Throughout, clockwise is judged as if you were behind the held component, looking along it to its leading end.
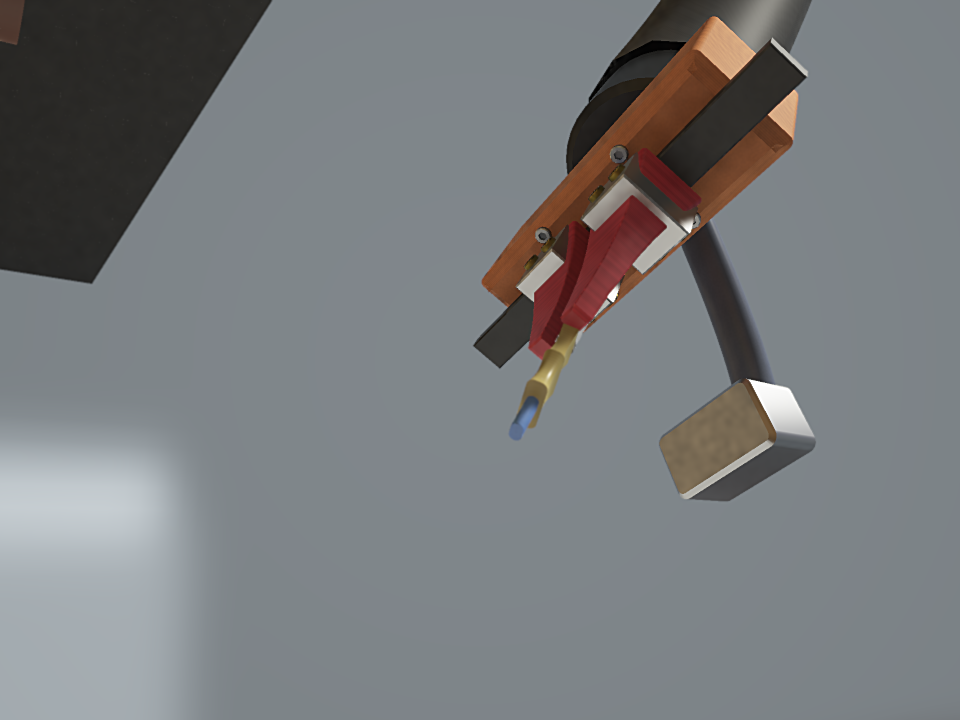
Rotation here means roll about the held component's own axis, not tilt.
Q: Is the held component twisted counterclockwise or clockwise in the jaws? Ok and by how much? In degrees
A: 24 deg clockwise
